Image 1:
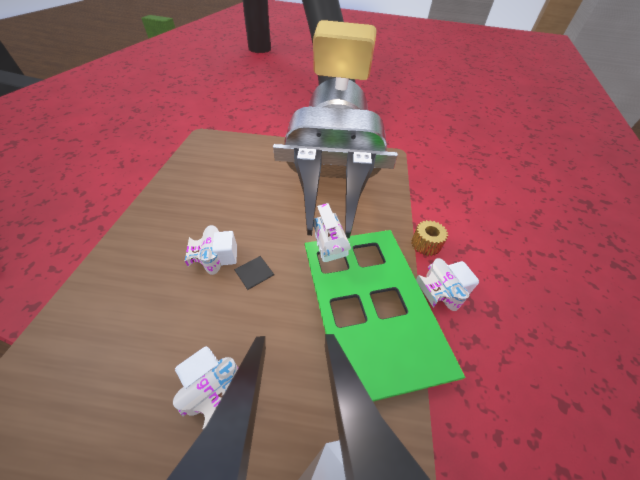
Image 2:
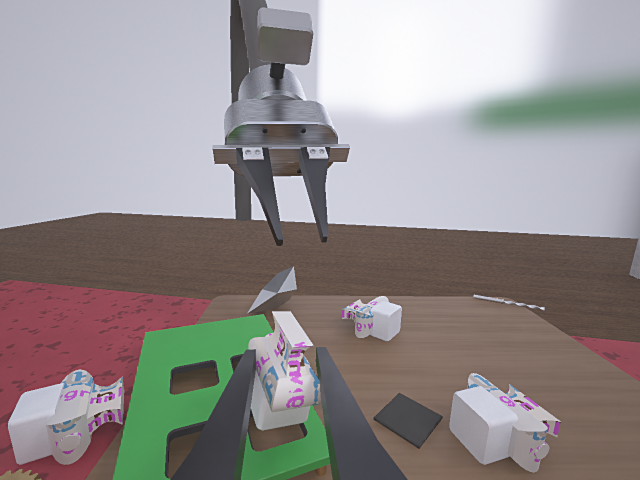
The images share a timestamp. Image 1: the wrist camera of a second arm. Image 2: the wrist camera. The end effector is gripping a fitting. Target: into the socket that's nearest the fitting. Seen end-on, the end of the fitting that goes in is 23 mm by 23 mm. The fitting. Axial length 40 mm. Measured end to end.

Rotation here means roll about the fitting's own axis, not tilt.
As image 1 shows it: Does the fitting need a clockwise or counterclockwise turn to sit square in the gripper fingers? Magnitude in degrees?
19° clockwise
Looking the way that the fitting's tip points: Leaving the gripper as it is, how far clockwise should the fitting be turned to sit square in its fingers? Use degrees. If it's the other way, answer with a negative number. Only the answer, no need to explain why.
19
